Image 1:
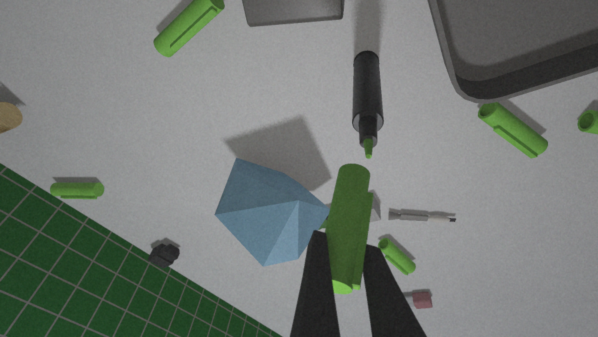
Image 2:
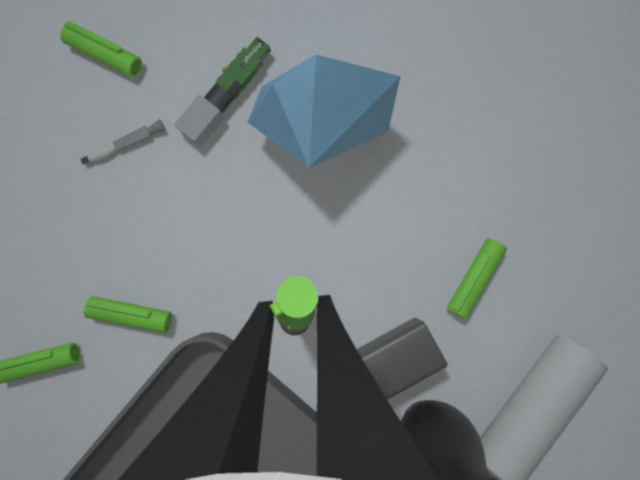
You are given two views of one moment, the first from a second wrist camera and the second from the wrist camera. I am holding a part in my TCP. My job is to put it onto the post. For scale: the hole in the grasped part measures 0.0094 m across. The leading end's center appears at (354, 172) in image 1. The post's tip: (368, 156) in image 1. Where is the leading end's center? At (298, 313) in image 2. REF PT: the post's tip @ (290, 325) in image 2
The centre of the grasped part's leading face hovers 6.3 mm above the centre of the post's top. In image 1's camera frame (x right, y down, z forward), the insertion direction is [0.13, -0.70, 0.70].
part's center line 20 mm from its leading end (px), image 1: (346, 215)
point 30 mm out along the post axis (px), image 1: (370, 215)
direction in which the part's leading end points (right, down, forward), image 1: [0.25, -0.79, 0.56]
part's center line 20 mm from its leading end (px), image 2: (297, 307)
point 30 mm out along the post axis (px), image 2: (284, 334)
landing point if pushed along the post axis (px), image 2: (299, 312)
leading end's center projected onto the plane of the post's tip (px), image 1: (354, 162)
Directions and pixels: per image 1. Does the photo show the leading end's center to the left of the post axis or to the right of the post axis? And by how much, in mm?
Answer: 5.7 mm left
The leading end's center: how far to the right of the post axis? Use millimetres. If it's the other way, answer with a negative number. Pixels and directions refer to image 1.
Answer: -5.7
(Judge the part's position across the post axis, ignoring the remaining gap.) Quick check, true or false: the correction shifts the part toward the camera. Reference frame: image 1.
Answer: True
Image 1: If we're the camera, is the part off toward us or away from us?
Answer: away from us
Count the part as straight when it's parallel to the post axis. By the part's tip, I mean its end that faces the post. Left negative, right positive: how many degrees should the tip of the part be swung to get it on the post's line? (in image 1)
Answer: -8°
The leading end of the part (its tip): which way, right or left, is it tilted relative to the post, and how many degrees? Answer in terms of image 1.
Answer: Right, 8°
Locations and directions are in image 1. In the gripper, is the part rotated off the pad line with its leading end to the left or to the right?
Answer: right
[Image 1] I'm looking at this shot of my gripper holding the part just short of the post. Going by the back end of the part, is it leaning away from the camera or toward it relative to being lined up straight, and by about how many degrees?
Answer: Away from the camera, 8°
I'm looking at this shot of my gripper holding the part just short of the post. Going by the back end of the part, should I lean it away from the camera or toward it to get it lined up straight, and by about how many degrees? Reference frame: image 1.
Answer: Toward the camera, 8°
